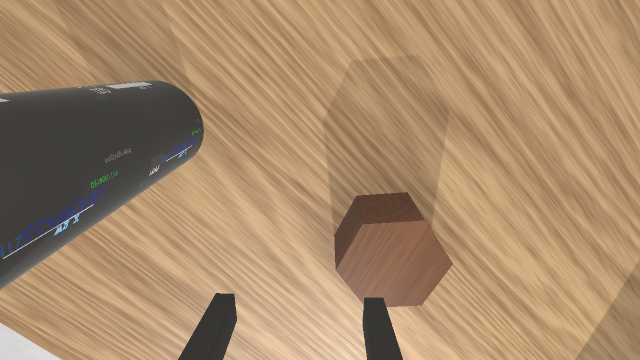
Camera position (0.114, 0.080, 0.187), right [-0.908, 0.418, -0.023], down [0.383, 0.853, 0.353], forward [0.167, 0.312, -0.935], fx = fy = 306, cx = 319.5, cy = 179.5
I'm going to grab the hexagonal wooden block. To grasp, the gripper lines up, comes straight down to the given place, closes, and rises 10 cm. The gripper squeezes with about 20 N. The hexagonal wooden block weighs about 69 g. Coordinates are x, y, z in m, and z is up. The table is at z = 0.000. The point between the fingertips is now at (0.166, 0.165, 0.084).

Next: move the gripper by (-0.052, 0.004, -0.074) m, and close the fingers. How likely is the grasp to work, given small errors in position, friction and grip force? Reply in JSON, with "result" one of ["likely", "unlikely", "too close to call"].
{"result": "too close to call"}

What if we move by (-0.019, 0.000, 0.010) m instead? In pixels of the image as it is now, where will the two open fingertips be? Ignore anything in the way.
(271, 310) and (411, 314)

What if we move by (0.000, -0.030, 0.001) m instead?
(197, 254) and (334, 257)
